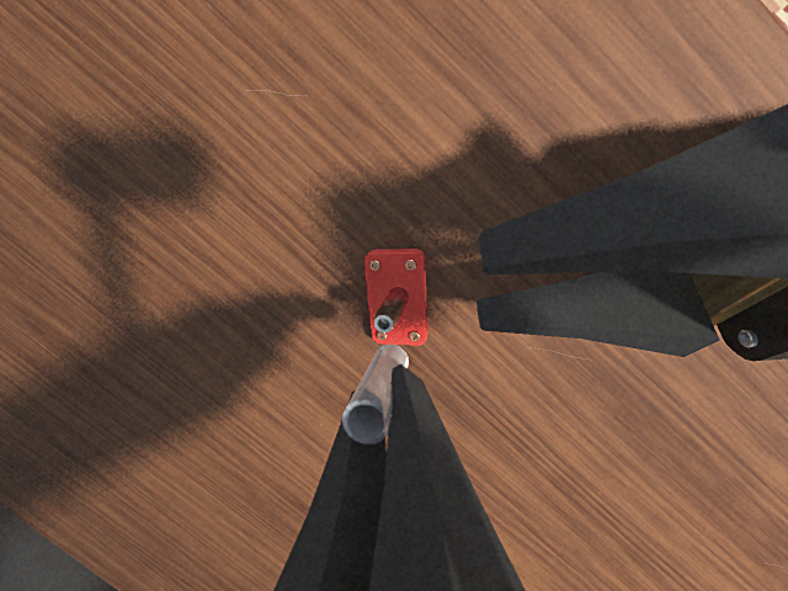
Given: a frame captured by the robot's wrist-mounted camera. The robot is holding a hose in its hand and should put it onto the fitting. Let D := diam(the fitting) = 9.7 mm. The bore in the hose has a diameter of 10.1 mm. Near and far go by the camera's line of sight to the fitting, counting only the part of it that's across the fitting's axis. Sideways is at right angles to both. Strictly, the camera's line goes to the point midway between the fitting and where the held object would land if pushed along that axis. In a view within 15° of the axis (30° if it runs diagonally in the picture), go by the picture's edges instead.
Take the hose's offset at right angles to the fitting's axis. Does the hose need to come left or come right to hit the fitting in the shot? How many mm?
Left, 8 mm

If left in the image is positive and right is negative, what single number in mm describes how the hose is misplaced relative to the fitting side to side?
-8 mm

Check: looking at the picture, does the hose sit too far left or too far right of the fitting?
Too far right

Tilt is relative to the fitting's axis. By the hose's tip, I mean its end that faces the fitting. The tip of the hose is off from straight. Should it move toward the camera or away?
toward

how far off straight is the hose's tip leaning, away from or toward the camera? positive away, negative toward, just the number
+8.6°

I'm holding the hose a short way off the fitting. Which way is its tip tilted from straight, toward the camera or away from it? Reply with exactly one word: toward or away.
away

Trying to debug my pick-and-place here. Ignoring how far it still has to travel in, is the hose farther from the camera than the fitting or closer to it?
Farther

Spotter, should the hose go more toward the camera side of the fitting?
Yes

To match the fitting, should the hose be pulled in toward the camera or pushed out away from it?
Pulled in
